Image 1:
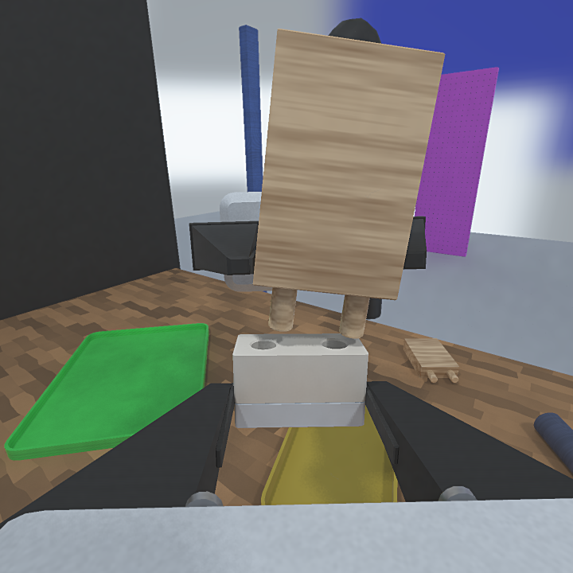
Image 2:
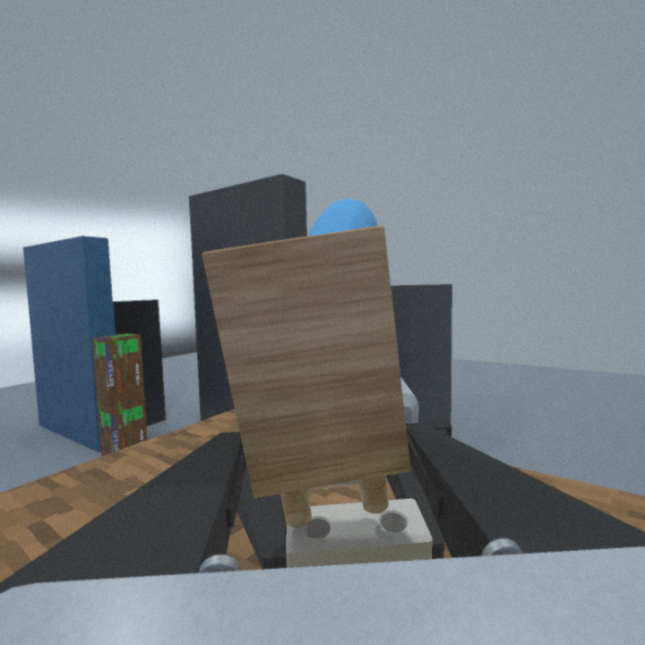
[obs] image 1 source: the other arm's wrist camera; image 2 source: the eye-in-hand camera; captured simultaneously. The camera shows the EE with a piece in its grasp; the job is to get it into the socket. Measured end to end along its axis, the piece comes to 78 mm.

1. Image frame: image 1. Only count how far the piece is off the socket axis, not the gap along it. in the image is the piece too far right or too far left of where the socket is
too far right
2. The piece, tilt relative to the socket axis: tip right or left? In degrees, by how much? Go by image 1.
Left, 6 degrees
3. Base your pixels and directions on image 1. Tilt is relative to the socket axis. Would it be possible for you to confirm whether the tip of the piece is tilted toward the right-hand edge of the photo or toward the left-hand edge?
It is tilted toward the left-hand edge.
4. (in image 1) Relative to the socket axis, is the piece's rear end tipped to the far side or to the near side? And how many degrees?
0 degrees
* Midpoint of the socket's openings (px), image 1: (299, 343)
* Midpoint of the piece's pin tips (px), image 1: (315, 331)
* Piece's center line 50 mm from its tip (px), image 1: (339, 164)
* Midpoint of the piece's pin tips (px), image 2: (337, 512)
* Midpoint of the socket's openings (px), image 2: (355, 523)
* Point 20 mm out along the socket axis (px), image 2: (354, 462)
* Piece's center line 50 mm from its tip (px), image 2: (311, 347)
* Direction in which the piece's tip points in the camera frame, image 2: [0.15, 0.96, 0.22]
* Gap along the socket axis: 4.1 mm
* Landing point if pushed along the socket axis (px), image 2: (337, 525)
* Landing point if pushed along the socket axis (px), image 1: (315, 343)
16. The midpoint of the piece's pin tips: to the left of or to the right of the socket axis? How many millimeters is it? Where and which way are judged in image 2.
Left, 5.1 mm
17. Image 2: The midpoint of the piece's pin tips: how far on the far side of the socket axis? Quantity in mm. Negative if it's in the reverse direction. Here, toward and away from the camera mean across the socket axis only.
-0.5
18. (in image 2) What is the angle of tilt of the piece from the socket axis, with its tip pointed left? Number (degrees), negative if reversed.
-6
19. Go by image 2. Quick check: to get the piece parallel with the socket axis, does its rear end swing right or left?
Right
